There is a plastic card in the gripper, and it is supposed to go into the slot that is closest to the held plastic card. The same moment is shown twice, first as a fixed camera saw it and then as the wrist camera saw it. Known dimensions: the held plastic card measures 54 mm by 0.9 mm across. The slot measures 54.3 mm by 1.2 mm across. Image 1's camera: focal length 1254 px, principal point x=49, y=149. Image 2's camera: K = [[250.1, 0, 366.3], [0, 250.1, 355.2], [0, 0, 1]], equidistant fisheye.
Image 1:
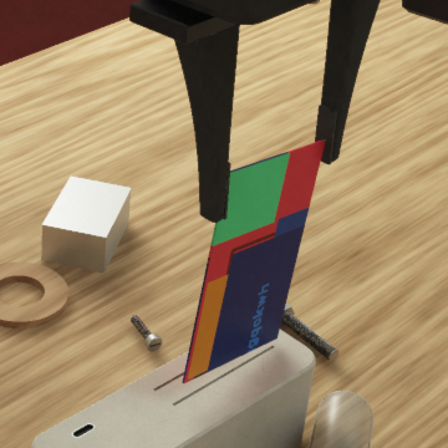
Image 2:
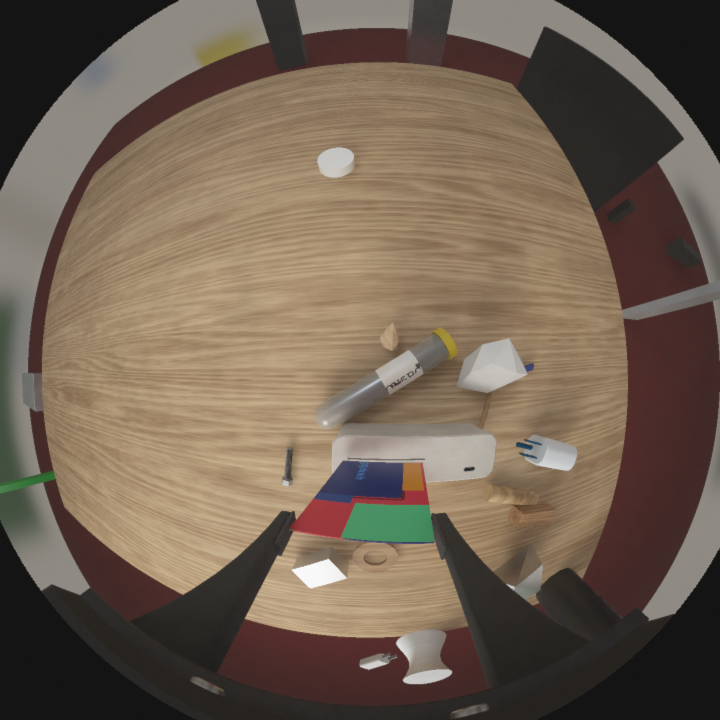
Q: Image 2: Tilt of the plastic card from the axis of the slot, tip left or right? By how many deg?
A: right, 7 deg
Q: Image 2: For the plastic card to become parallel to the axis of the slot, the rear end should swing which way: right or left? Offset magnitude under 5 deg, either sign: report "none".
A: right
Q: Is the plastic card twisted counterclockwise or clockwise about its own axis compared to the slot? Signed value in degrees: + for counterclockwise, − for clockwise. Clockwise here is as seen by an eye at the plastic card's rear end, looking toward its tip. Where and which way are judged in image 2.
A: 2
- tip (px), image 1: x=231, y=360
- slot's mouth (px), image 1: x=225, y=374
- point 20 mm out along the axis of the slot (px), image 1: x=230, y=332
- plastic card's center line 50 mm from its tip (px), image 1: x=257, y=245
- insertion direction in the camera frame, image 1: [-0.03, 0.86, 0.51]
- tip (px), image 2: x=382, y=462
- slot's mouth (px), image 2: x=386, y=459
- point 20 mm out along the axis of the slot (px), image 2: x=388, y=470
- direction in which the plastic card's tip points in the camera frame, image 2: [0.16, 0.07, 0.99]
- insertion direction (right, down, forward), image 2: [0.03, 0.07, 1.00]
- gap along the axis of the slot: 0.50 cm
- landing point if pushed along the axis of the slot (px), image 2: x=381, y=460
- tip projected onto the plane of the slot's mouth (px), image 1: x=230, y=370
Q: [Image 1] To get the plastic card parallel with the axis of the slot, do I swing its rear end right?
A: no
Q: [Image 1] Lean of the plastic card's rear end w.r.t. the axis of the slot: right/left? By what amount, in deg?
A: right, 4 deg
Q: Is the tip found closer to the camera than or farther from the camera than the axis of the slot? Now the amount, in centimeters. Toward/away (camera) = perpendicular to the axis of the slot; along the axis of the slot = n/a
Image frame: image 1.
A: farther, 0.28 cm
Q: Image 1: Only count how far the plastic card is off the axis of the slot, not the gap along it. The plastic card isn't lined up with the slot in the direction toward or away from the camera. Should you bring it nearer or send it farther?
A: Nearer
